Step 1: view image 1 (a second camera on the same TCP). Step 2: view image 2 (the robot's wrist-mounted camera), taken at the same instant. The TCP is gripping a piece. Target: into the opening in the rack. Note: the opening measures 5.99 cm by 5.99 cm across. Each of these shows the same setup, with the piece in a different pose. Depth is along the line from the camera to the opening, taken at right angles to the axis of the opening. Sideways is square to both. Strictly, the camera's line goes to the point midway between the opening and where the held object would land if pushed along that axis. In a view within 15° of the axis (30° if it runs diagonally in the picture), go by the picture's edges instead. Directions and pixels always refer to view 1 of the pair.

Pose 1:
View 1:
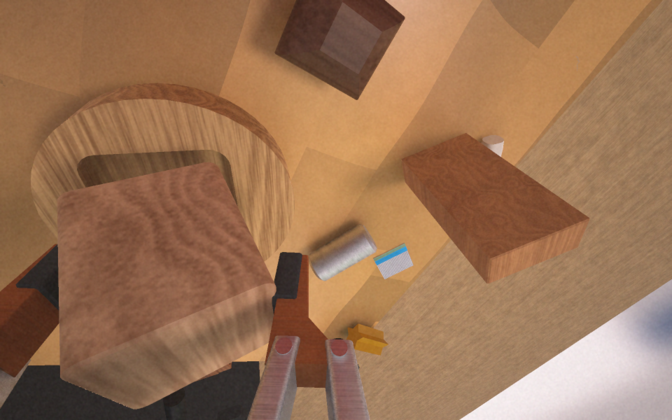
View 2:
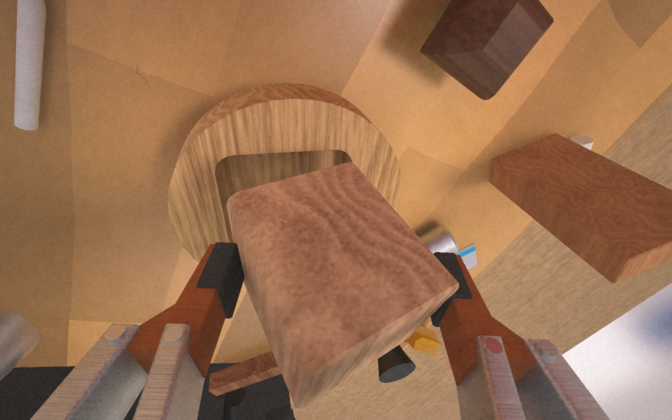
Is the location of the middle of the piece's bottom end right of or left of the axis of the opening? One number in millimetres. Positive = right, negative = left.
-2.2

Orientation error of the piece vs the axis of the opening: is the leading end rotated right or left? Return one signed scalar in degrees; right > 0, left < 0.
-20.7

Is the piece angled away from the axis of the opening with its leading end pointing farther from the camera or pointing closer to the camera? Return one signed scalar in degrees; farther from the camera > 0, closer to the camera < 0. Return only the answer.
-3.1
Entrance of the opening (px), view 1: (172, 208)

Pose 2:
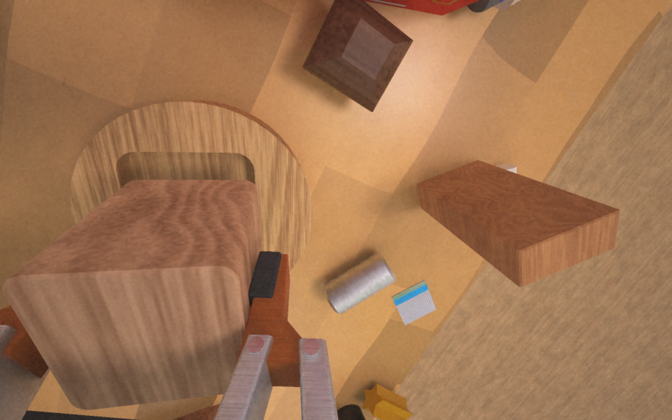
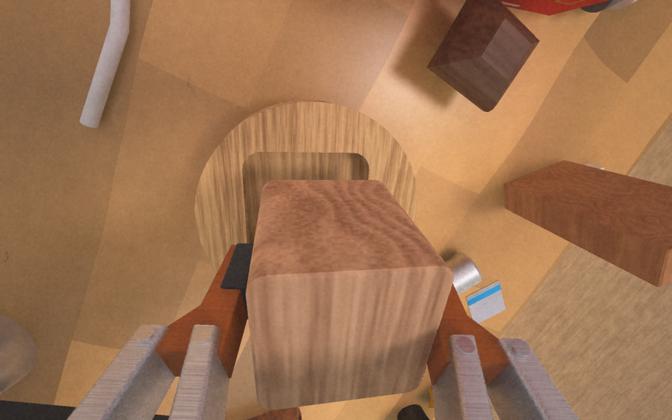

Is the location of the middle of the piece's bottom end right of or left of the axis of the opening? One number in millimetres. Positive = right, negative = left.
7.1

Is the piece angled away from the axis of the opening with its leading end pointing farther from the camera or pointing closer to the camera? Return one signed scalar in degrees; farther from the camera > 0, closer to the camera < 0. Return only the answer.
-5.5
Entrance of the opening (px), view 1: (194, 212)

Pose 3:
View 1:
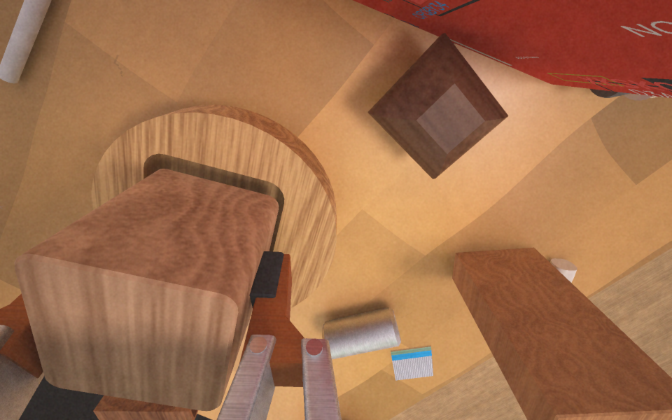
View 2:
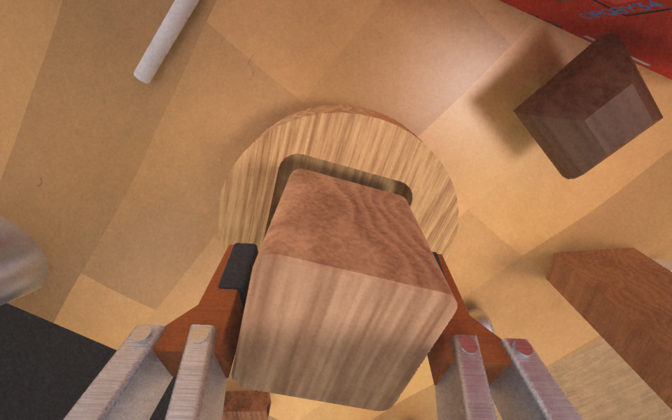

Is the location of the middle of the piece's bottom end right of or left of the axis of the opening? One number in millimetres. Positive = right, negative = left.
2.3

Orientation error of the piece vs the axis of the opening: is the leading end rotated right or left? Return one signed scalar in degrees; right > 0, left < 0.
0.2

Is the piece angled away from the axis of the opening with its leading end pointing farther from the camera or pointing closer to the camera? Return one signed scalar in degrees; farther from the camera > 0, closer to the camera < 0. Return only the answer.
-0.2
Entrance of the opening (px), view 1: (211, 227)

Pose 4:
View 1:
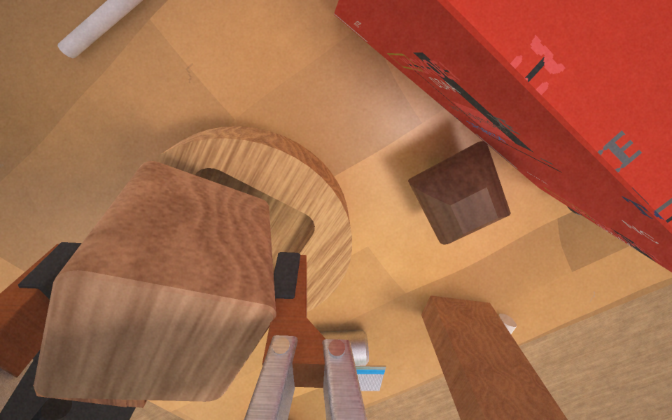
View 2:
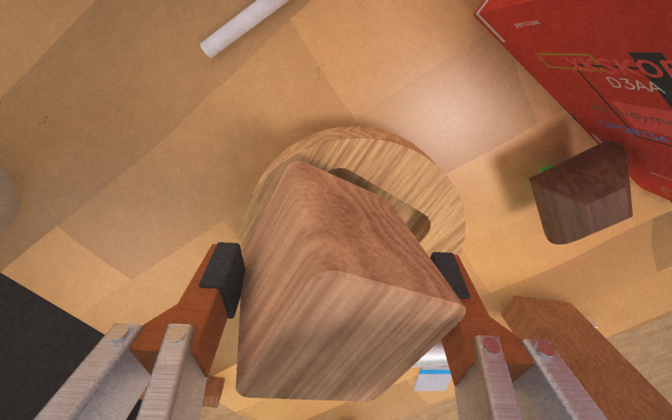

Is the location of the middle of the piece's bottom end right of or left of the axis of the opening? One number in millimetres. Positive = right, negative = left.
-20.0

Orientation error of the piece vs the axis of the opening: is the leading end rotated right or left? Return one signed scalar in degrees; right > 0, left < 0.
-11.5
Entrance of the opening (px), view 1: (238, 240)

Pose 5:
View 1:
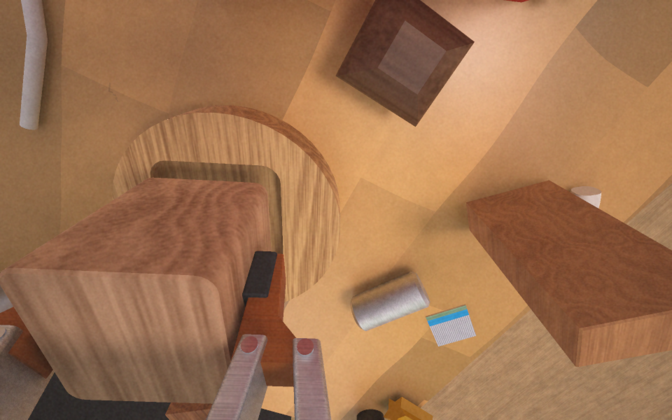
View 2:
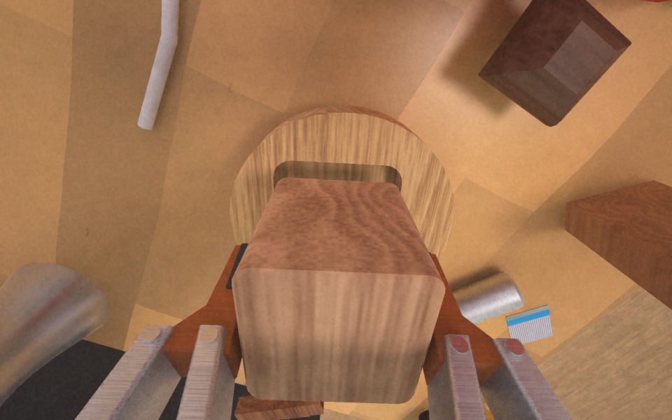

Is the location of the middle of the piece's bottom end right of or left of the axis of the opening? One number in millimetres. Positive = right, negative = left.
0.0

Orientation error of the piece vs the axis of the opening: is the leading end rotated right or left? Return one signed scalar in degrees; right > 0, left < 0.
0.0

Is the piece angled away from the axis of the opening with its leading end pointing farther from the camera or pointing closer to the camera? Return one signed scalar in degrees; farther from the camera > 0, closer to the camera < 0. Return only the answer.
0.0
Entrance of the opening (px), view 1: (221, 220)

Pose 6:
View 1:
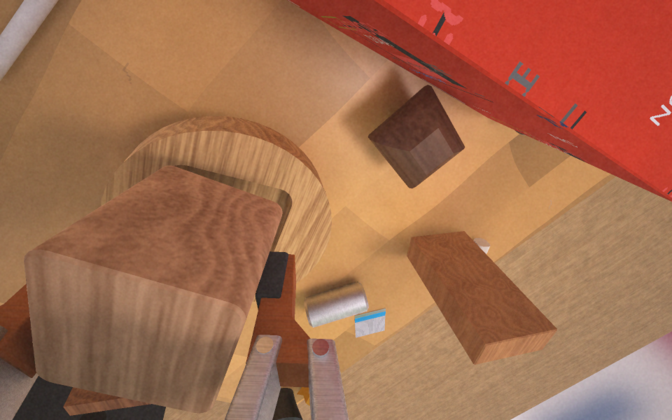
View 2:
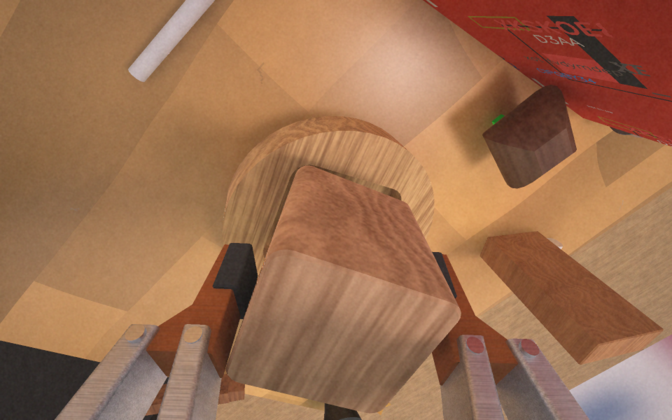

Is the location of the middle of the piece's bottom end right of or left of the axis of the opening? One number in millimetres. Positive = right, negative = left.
-3.7

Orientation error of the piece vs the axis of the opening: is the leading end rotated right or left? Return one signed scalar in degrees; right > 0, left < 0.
14.2

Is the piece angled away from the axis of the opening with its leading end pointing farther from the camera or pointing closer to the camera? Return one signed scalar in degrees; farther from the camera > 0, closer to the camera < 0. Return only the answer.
2.1
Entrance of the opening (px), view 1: (223, 227)
